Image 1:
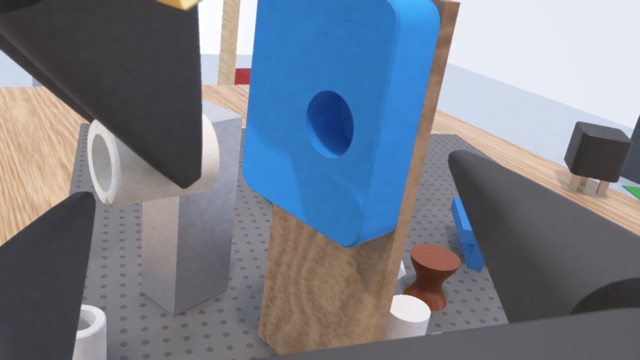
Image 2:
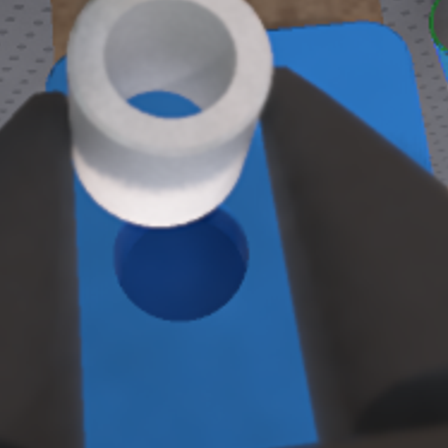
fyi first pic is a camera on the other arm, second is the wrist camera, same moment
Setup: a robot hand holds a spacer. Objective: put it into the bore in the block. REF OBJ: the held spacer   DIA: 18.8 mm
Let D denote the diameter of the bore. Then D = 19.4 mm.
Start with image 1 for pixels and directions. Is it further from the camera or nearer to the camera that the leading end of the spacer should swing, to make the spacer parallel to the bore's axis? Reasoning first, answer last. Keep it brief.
If it were straight, the spacer would be seen about 59° from end-on
It's seen about 64° from end-on
Its back end leans 64 - 59 = 5° further from the camera, so its leading end points nearer to the camera
Answer: Further
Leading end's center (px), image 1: [199, 151]
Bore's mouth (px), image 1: [328, 124]
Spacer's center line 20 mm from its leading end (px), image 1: [112, 161]
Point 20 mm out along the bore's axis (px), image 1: [274, 133]
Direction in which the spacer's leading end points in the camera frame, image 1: [0.77, -0.14, 0.62]
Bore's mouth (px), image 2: [181, 254]
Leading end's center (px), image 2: [159, 142]
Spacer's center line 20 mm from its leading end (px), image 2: [169, 67]
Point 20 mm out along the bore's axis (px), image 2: [176, 213]
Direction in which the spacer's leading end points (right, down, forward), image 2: [-0.13, 0.38, 0.92]
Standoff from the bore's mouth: 43.2 mm
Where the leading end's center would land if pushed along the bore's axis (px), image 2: [173, 247]
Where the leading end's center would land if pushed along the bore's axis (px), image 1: [330, 129]
